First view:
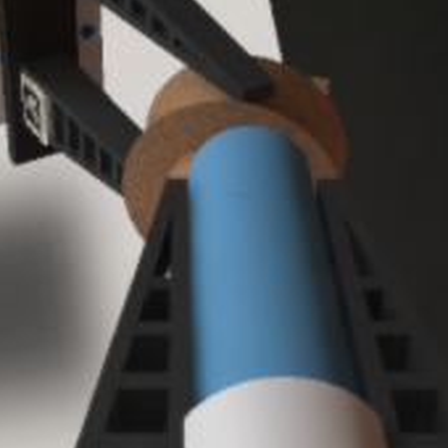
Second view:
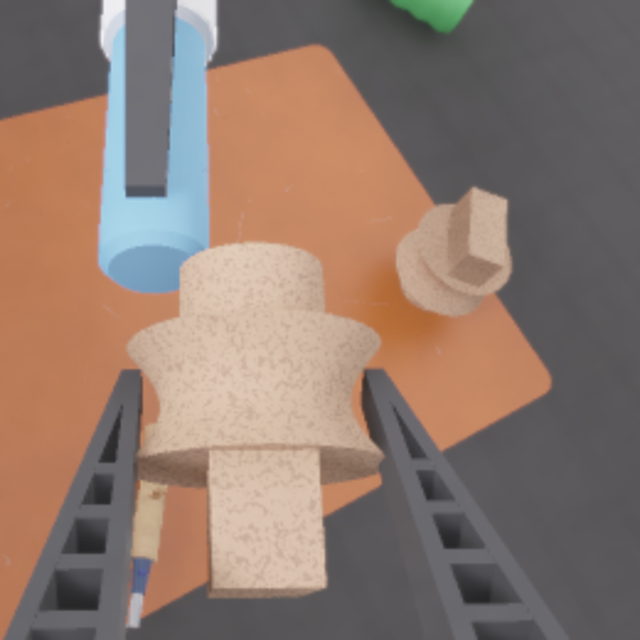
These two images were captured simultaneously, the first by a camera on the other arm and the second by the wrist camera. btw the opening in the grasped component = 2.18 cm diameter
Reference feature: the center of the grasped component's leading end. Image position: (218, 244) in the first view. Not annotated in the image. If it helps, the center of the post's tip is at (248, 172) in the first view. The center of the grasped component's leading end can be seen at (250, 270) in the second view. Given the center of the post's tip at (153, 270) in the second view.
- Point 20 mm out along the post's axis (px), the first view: (242, 115)
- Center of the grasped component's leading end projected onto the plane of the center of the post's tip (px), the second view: (250, 255)
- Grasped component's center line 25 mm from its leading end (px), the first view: (237, 170)
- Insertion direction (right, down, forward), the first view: [0.00, 0.41, -0.91]

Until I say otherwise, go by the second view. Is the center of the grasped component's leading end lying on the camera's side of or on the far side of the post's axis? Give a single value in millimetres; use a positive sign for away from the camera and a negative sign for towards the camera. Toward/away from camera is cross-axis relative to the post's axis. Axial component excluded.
-4.6

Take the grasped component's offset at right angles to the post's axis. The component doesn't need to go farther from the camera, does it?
Yes, it does.

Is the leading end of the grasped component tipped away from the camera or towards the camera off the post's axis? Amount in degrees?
10.8° towards
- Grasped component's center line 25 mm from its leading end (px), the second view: (255, 407)
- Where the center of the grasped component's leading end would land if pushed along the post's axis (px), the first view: (219, 255)
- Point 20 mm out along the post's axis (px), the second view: (151, 367)
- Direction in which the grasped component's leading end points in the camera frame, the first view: [-0.19, 0.41, -0.89]

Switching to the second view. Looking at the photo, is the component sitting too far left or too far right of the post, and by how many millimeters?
Too far right, 17.8 mm

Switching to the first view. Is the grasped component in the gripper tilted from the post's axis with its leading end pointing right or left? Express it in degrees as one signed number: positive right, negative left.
-10.8

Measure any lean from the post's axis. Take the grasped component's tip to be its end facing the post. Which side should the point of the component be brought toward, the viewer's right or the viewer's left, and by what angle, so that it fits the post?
The viewer's right, 10.8°
